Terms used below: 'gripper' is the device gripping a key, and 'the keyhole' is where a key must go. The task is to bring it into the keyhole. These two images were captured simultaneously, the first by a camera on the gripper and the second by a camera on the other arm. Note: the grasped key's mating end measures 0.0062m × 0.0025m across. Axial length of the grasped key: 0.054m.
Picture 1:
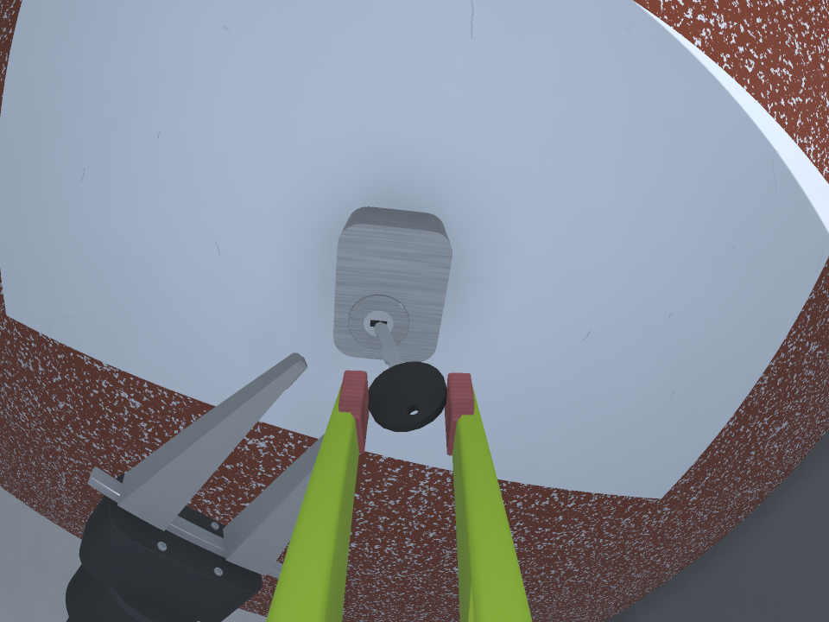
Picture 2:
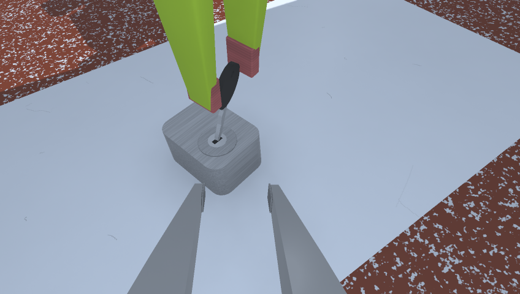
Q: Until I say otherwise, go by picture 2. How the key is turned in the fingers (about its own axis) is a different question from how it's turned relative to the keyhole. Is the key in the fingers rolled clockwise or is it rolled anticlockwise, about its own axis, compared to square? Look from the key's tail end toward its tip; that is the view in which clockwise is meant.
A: anticlockwise

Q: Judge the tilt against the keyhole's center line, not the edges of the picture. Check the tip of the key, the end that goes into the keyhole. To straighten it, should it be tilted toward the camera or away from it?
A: Away from it

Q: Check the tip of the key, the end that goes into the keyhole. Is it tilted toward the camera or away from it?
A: Toward the camera

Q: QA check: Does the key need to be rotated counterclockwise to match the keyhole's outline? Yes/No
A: No

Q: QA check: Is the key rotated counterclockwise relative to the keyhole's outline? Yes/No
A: Yes

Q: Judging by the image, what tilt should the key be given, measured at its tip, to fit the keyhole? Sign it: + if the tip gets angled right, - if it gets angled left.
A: 17°

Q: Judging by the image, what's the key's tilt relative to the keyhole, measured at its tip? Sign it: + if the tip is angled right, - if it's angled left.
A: -17°

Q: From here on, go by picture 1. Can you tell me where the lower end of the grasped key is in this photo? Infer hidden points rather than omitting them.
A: (378, 324)

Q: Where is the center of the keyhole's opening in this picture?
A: (378, 323)

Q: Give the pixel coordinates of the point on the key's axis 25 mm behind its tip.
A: (394, 365)

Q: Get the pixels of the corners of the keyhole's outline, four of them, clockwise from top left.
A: (370, 319), (387, 321), (386, 328), (369, 326)

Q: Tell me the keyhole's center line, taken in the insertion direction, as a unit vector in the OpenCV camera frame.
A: [-0.03, -0.45, 0.89]

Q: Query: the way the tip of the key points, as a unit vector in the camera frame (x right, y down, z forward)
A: [-0.30, -0.55, 0.78]

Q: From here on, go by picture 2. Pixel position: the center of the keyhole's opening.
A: (217, 140)

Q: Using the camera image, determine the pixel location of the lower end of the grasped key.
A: (217, 139)

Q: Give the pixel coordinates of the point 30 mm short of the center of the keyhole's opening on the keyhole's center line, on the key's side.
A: (209, 105)

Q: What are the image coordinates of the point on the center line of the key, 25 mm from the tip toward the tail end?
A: (223, 108)

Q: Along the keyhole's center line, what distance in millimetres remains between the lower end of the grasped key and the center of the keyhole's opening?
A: 0.6 mm

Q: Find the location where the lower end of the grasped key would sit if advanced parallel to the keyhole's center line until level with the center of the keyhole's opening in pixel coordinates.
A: (217, 140)

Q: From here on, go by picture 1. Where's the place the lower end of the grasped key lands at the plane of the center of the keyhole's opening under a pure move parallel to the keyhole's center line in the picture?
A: (378, 324)
